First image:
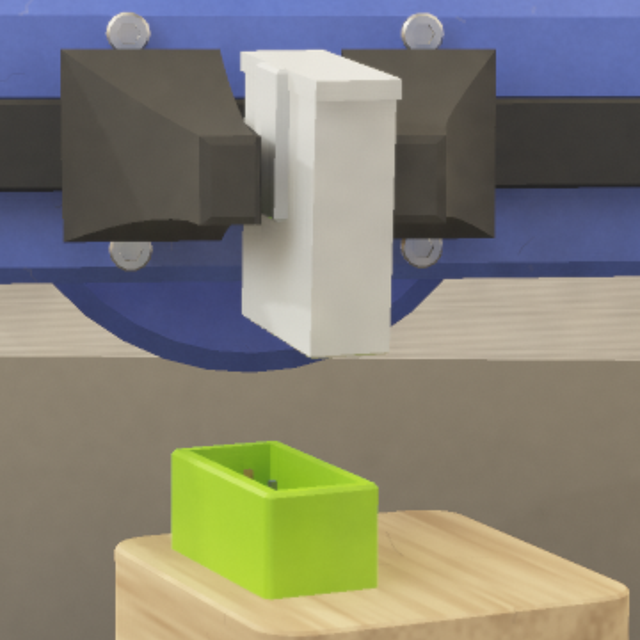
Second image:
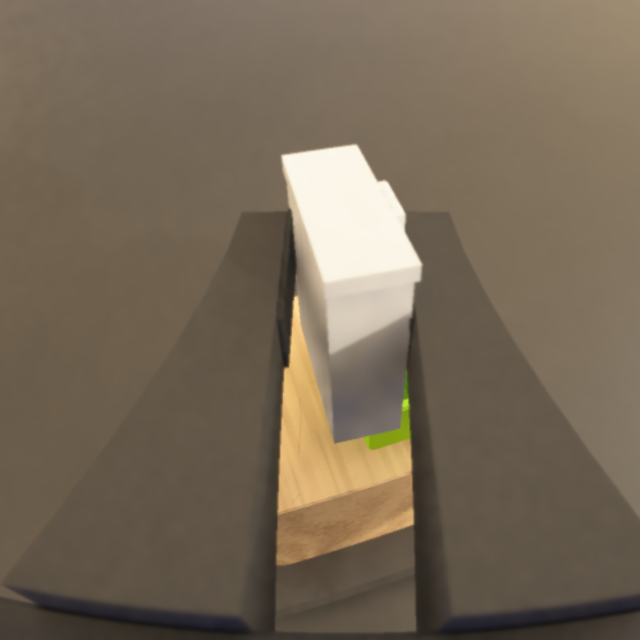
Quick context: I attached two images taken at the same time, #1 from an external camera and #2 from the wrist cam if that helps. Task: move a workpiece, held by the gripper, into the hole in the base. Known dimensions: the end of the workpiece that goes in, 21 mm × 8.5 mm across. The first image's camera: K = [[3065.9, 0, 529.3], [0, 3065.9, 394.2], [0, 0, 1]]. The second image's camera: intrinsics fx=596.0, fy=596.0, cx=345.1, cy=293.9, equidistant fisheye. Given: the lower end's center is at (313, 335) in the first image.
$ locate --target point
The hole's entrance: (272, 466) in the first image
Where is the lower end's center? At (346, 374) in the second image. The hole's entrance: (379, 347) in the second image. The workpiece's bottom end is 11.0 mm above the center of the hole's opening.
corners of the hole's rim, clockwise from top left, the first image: (189, 450), (270, 443), (360, 482), (275, 490)
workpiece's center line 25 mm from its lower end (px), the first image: (318, 94)
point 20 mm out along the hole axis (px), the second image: (385, 259)
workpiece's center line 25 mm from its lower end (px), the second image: (343, 226)
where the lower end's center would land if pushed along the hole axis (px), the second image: (346, 416)
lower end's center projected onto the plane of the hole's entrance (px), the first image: (313, 440)

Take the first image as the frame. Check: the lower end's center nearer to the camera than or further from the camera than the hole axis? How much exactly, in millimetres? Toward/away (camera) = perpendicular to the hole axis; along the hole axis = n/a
further, 13.4 mm

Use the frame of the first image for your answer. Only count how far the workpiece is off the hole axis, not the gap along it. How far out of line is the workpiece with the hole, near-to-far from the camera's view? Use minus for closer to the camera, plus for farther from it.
+13.4 mm

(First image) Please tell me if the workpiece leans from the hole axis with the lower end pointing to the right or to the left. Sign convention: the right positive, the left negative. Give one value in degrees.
-1

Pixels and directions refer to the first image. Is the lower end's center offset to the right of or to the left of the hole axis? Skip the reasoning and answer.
right

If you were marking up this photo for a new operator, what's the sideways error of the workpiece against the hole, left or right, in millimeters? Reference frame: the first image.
Right, 4.1 mm

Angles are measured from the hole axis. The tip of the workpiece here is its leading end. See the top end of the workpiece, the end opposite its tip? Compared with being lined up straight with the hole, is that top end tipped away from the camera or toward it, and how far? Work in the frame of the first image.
Toward the camera, 3 degrees.

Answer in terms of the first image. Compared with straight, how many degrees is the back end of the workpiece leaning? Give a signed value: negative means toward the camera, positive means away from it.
-3°

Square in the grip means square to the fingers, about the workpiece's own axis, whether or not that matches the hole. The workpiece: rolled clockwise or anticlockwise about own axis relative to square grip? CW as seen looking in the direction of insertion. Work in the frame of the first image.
anticlockwise

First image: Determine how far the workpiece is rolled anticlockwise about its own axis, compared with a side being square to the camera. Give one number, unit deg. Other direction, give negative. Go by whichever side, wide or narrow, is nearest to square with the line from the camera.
+20

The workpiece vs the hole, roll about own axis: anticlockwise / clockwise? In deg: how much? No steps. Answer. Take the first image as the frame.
clockwise, 5 deg

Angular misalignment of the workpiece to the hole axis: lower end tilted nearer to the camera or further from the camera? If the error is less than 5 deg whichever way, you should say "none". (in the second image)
none

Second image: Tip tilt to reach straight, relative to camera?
3° away from the camera.
